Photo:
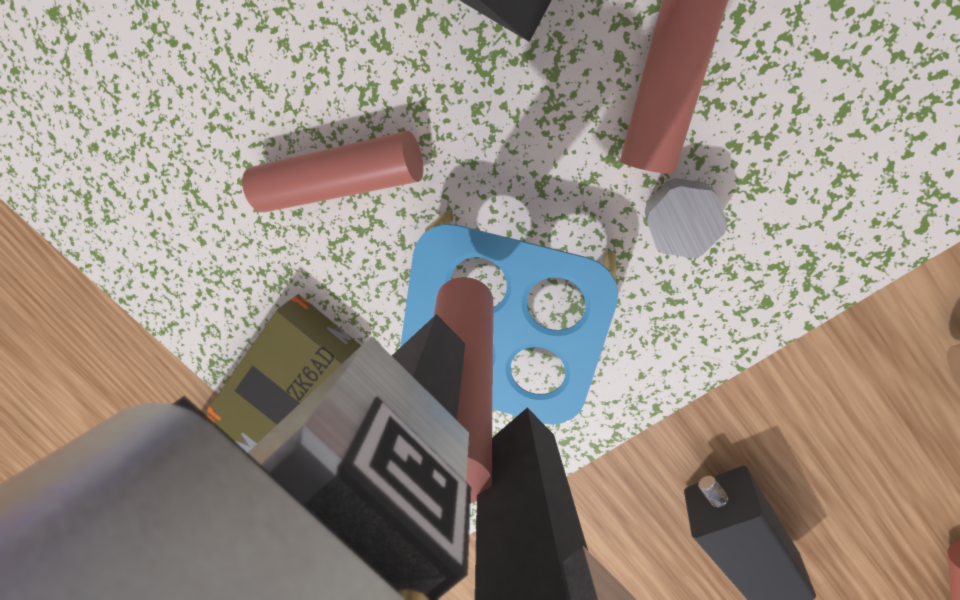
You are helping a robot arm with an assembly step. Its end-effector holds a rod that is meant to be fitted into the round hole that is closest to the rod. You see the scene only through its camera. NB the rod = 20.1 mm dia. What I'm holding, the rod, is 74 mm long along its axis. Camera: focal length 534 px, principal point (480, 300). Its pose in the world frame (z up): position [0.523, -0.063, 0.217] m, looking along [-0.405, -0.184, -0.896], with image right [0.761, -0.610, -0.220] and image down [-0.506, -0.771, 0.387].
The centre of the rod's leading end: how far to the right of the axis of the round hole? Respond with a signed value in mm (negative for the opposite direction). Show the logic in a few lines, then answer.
Tip at (464, 301), round hole at (477, 285)
Gap along the axis ≈ 24.1 mm
Pushed straight in, it lands at (480, 277)
Its miss has a component of 2.0 px to the right
Scale that way ≈ 2.49 px/mm
Offset = 2.0 / 2.49 = 0.8 mm
So: 0.8

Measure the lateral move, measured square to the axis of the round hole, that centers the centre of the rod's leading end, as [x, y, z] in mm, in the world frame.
[-2.8, -2.1, 0.0]

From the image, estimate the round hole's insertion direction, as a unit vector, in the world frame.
[0.00, 0.00, -1.00]

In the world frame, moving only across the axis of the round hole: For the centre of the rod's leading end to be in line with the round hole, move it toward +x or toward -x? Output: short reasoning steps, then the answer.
Move to the right ≈ -0.8 mm, along [0.78, -0.63, 0.00]
Move toward the bottom of the picture ≈ 3.4 mm, along [-0.63, -0.78, 0.00]
x: -0.8 × 0.78 + 3.4 × -0.63 = -2.8 mm
So: -x

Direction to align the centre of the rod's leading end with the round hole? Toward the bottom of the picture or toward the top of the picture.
down

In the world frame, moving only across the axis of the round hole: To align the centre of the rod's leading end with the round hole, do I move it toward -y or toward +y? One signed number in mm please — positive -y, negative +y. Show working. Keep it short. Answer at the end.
Move to the right ≈ -0.8 mm, along [0.78, -0.63, 0.00]
Move toward the bottom of the picture ≈ 3.4 mm, along [-0.63, -0.78, 0.00]
y: -0.8 × -0.63 + 3.4 × -0.78 = -2.1 mm
So: 2.1

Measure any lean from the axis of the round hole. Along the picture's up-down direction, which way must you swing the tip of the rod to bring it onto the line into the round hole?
Downward

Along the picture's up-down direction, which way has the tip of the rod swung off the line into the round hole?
Upward

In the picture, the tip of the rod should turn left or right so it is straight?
right

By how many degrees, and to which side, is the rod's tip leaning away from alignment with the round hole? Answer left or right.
11 degrees, left

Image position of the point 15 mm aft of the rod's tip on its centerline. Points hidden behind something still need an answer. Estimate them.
(462, 327)

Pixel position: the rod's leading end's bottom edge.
(465, 323)

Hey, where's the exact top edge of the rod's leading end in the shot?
(464, 277)

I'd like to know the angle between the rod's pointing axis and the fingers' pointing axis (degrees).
24 degrees

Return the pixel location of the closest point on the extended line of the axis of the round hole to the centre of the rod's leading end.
(462, 309)
